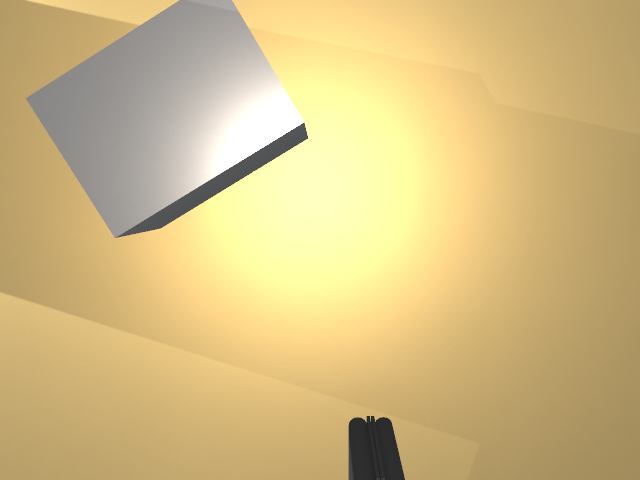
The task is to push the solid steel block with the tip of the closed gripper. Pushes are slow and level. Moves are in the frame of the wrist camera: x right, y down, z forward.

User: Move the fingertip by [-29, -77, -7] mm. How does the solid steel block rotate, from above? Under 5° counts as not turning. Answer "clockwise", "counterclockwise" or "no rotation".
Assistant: counterclockwise

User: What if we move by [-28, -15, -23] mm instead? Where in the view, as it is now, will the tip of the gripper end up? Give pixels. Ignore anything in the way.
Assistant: [218, 418]
